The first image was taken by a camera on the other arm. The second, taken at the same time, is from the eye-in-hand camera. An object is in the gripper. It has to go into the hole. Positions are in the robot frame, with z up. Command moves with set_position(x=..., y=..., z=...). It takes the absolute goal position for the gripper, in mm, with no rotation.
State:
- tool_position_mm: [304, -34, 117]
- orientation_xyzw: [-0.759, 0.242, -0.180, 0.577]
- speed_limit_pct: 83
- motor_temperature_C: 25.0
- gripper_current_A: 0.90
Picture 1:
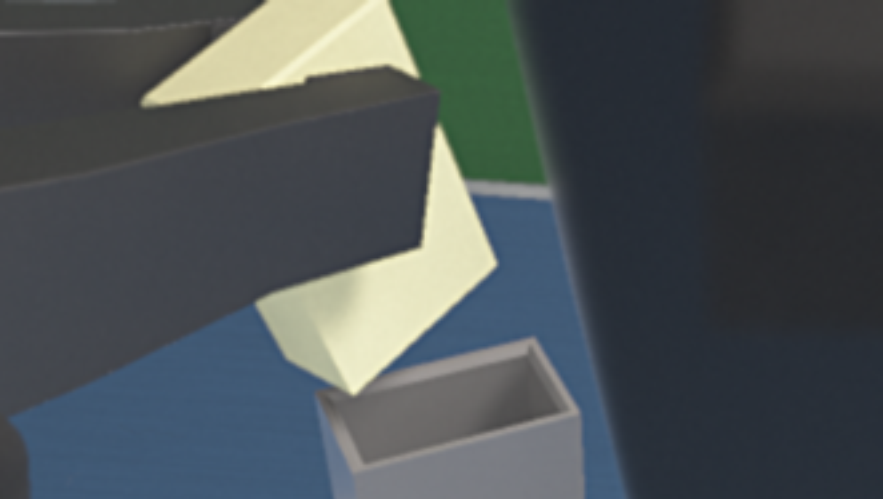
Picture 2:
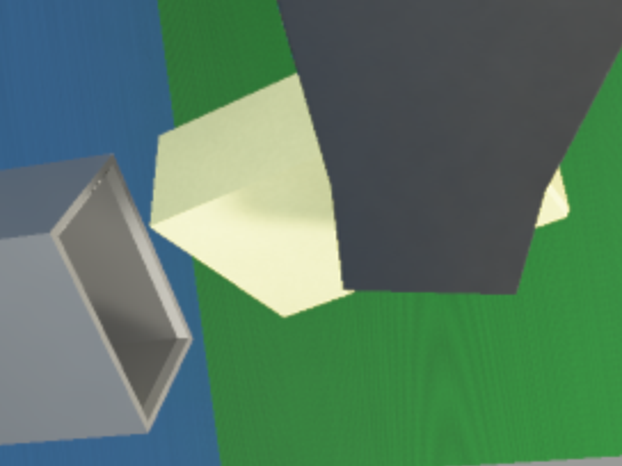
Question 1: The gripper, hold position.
set_position(x=304, y=-34, z=117)
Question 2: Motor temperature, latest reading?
25.0 C
